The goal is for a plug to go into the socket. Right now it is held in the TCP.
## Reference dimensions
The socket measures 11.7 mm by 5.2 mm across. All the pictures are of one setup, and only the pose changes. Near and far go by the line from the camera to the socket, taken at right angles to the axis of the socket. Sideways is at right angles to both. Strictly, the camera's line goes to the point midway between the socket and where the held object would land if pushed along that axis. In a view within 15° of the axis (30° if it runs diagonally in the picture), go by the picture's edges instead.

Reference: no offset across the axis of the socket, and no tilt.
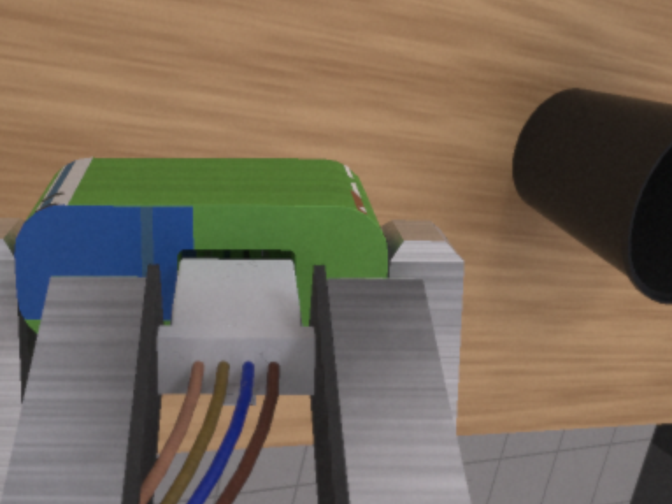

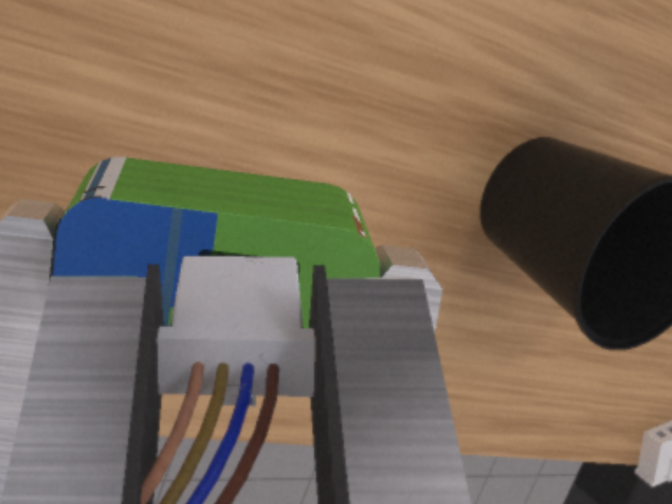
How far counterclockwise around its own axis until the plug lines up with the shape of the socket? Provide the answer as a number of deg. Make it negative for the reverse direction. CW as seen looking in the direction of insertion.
-7.4

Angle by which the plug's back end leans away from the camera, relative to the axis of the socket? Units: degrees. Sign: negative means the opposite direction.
1.5

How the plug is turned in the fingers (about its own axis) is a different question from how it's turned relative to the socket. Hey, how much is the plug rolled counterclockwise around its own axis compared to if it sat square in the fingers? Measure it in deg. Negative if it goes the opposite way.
0.0

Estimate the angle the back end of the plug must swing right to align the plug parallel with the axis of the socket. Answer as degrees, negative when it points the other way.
1.1

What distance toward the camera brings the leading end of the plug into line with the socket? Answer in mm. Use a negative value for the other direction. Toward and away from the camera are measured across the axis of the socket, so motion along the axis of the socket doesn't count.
-6.0

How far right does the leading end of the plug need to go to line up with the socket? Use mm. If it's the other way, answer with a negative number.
0.8

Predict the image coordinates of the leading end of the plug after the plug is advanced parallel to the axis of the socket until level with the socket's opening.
[239, 226]

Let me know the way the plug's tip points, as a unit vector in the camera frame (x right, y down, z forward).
[0.03, -0.27, 0.96]

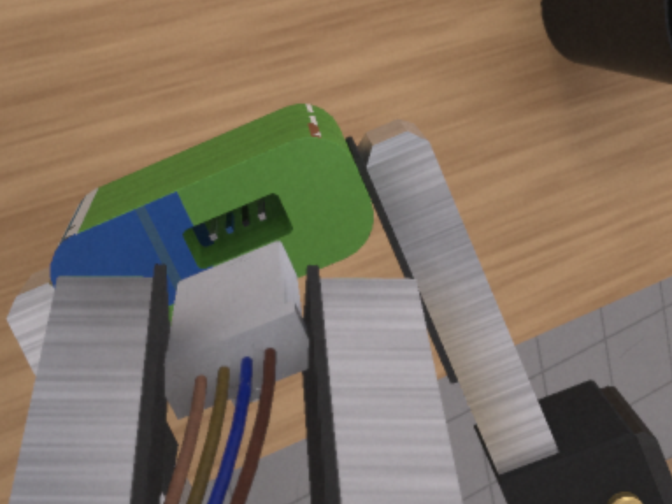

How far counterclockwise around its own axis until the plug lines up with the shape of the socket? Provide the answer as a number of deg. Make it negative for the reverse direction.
0.0

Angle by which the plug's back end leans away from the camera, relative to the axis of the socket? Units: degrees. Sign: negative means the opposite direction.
0.1

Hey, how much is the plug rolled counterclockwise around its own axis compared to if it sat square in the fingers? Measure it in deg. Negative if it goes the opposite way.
24.3

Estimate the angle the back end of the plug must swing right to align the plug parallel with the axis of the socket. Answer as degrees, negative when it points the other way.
0.4

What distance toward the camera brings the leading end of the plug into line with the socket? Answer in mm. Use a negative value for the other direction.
-0.1

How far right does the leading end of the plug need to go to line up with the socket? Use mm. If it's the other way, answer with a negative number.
0.0

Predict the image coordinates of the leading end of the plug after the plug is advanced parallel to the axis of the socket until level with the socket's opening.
[237, 230]

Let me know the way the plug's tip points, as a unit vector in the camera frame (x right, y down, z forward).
[0.02, -0.24, 0.97]

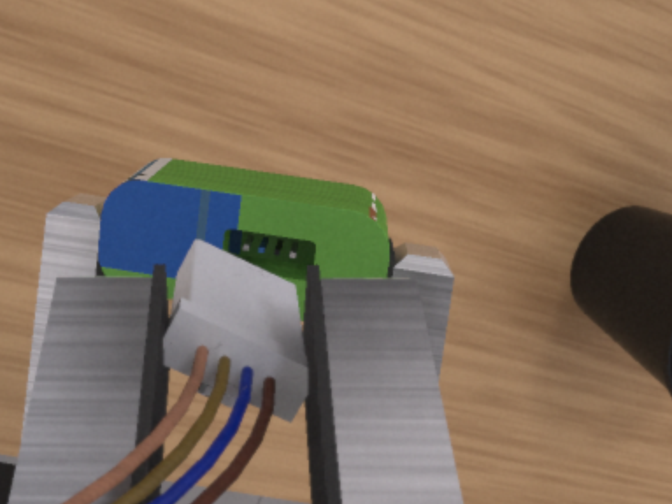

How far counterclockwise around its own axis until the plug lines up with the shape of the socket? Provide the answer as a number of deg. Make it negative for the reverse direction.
20.5

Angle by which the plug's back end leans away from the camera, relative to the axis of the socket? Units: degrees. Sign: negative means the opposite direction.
3.3

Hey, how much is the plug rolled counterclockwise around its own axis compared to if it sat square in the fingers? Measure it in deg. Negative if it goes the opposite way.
-26.6

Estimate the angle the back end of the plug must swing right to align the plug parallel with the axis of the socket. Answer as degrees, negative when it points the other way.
-9.6

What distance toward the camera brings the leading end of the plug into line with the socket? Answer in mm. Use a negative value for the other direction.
-4.3

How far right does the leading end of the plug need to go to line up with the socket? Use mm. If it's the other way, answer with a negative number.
2.1

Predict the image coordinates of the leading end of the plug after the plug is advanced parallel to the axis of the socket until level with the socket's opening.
[264, 217]

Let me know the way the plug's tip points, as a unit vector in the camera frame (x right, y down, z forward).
[0.01, -0.24, 0.97]

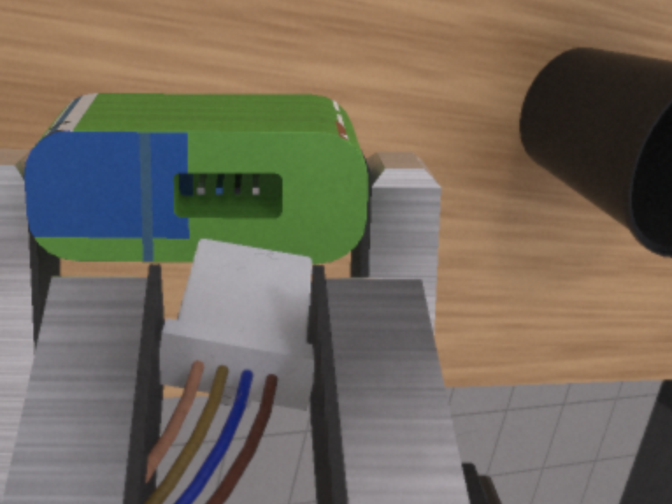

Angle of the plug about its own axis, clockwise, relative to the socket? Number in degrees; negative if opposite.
8.3

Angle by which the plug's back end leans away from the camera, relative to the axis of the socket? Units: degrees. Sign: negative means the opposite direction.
5.5

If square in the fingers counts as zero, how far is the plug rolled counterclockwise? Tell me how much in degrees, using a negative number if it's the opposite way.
-7.8

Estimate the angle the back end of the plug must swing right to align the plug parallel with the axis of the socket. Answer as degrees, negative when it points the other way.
3.9

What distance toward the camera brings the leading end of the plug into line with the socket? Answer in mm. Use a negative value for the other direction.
3.2

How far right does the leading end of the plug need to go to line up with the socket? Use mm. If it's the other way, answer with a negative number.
-3.0

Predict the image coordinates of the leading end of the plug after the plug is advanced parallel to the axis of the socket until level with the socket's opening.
[253, 224]

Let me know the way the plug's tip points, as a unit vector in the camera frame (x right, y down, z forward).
[0.11, -0.36, 0.93]

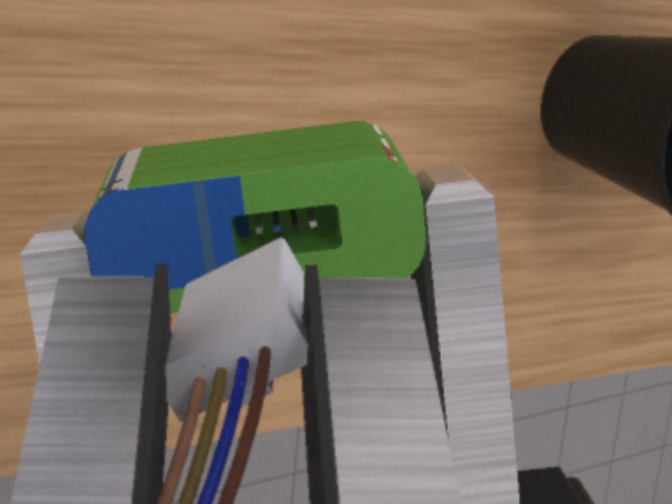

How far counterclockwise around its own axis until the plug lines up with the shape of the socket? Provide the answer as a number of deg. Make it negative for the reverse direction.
-21.7

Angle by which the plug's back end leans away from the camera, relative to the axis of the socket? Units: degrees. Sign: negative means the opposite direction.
0.2

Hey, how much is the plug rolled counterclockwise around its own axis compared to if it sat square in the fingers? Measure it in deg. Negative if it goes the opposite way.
29.3

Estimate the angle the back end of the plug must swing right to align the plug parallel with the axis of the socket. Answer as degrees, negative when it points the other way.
3.7

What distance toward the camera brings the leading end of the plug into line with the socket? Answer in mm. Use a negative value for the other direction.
0.3

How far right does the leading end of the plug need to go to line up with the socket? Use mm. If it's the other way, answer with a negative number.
4.7

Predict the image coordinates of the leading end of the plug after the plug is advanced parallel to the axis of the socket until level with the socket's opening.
[243, 238]

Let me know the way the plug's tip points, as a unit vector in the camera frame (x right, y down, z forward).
[0.07, -0.25, 0.97]
